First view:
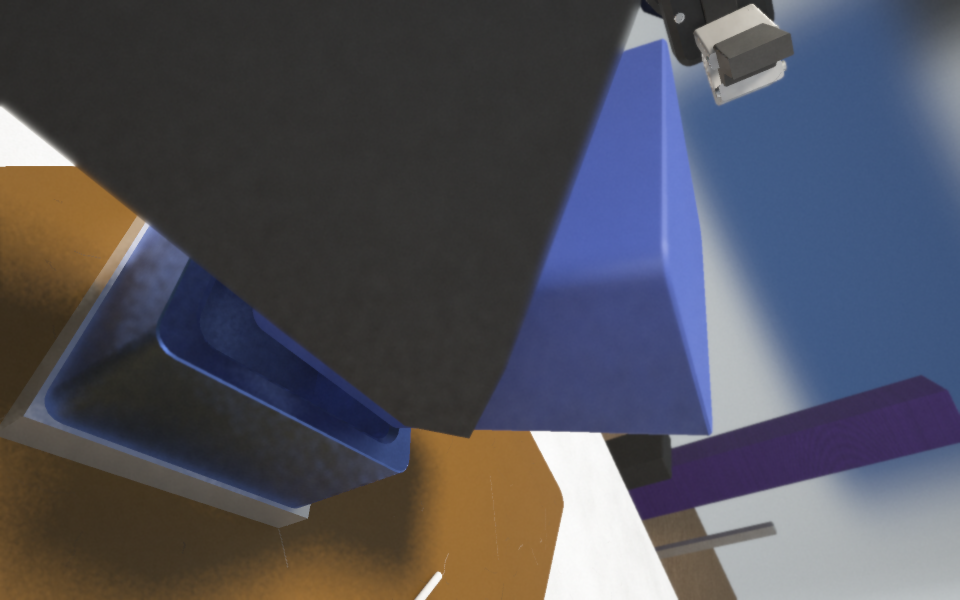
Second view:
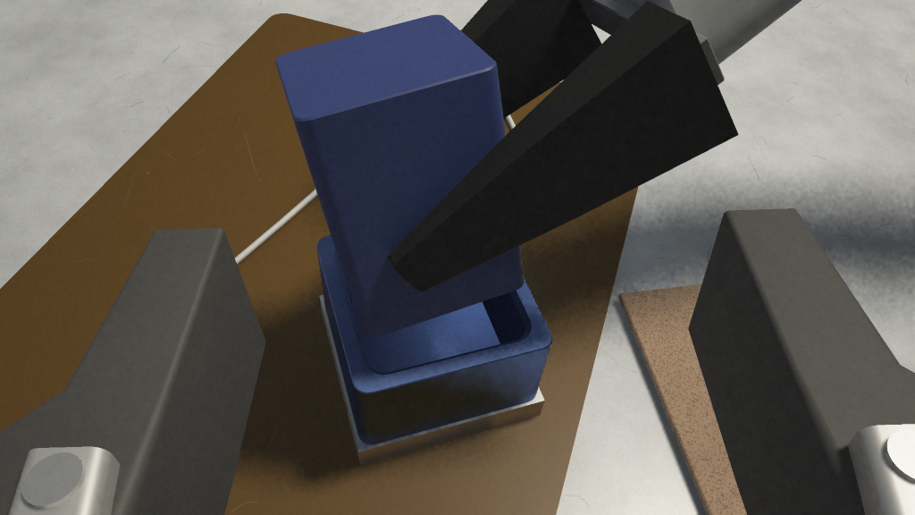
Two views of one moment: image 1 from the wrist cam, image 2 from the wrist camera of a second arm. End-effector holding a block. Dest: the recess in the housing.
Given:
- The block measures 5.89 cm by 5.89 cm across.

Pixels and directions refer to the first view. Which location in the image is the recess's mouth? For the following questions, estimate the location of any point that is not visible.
[330, 302]
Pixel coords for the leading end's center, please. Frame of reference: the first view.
[373, 287]
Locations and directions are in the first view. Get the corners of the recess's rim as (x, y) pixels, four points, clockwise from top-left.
[268, 165], [404, 286], [393, 443], [198, 332]
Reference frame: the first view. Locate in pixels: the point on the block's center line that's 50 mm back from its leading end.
[546, 263]
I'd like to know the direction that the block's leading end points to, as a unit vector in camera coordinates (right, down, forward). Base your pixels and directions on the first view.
[-0.88, 0.10, 0.46]
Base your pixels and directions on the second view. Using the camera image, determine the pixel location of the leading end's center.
[425, 267]
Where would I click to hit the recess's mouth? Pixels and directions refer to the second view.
[429, 288]
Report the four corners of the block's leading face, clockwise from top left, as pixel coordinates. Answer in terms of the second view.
[335, 249], [473, 206], [529, 287], [365, 342]
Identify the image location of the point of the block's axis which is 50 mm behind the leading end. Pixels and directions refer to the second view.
[397, 148]
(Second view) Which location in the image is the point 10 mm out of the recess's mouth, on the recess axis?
[430, 272]
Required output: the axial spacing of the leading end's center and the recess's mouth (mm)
13.9 mm
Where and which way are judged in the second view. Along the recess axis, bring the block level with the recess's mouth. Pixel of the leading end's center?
[424, 289]
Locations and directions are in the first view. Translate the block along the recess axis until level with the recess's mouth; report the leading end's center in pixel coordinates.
[336, 307]
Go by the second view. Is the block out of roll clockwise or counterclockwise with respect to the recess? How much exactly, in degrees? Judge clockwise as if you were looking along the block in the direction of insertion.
0°
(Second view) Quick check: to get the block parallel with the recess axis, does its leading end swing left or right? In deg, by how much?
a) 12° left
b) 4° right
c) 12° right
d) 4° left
a
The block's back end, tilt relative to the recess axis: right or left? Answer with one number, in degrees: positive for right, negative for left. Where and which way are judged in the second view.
-12
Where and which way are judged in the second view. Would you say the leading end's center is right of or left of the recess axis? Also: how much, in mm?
Left, 2.1 mm
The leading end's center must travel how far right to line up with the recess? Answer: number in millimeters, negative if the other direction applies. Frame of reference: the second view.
2.1
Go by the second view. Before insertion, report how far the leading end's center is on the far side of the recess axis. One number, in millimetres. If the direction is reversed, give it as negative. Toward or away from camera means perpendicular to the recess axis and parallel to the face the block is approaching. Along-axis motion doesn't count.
-0.6
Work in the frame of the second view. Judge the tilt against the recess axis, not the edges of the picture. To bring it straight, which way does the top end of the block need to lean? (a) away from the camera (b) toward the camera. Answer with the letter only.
b
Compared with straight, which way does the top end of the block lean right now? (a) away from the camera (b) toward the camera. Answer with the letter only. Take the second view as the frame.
a
